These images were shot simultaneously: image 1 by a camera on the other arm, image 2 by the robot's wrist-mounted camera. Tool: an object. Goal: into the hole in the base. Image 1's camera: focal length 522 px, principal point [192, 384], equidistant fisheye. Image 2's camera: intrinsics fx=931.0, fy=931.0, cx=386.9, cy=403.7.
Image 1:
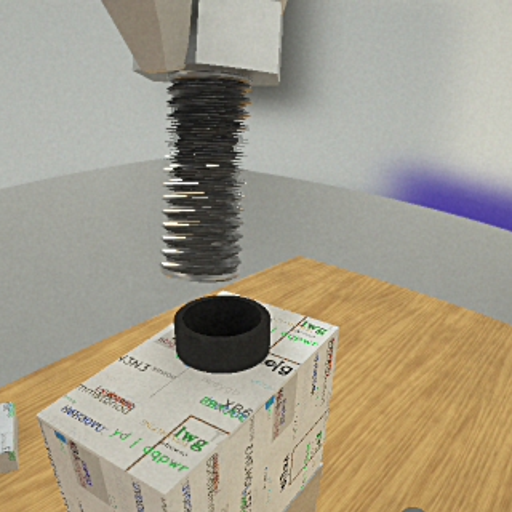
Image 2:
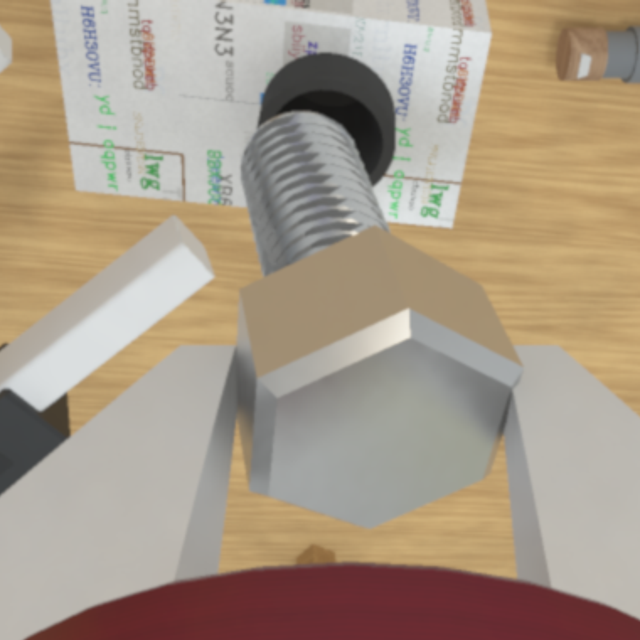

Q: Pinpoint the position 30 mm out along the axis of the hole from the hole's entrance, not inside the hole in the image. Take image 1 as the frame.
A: [218, 204]
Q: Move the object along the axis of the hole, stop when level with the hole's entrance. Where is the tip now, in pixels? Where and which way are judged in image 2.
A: [302, 125]
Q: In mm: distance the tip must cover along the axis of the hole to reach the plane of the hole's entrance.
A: 13 mm
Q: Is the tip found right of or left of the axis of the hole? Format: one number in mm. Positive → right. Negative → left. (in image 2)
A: -4
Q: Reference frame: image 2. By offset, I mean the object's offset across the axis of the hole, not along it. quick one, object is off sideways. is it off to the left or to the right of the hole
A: to the left
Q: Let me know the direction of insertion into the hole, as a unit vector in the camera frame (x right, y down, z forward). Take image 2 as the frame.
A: [-0.01, -0.71, 0.70]
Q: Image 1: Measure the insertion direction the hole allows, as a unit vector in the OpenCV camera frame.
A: [0.05, 0.80, 0.60]
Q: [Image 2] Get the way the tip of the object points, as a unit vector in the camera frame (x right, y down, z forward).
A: [-0.23, -0.67, 0.70]
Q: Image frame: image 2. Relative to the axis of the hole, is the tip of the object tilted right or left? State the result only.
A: left
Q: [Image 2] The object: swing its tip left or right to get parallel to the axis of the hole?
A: right
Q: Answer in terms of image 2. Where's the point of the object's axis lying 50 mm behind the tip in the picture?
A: [360, 355]
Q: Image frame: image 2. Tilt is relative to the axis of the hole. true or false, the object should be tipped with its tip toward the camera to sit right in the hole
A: true
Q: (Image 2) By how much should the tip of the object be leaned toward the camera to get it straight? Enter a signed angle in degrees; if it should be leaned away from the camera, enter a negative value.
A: 3.2°
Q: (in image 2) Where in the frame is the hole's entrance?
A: [326, 143]
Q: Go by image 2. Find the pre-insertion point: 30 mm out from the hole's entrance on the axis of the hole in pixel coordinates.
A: [318, 241]
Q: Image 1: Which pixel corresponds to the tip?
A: [199, 273]
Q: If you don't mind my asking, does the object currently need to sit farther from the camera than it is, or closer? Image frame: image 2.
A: farther
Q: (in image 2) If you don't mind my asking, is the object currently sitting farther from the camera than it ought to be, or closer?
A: closer
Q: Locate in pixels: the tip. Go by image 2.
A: [298, 164]
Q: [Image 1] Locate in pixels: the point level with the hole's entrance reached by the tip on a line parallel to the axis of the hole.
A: [202, 320]
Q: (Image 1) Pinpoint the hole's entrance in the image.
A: [222, 316]
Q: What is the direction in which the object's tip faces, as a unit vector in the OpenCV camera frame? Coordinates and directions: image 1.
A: [-0.04, 0.90, 0.42]
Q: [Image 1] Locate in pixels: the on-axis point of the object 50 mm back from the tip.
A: [210, 66]
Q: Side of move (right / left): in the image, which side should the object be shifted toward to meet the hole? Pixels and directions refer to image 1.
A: Right
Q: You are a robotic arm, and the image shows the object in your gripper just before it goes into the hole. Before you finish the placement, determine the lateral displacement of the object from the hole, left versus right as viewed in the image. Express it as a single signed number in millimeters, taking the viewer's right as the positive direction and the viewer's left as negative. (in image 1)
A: -5 mm
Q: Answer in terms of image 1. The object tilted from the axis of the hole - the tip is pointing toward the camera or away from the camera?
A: toward
